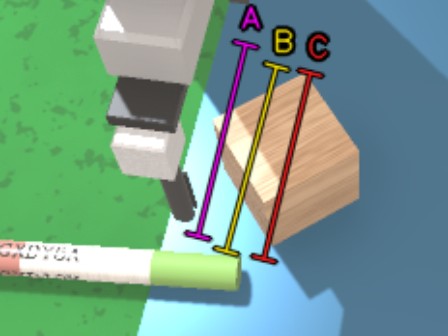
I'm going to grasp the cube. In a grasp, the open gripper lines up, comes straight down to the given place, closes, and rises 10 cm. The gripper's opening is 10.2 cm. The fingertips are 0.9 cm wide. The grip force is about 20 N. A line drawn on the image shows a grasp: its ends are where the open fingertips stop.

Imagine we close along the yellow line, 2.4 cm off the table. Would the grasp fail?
Yes
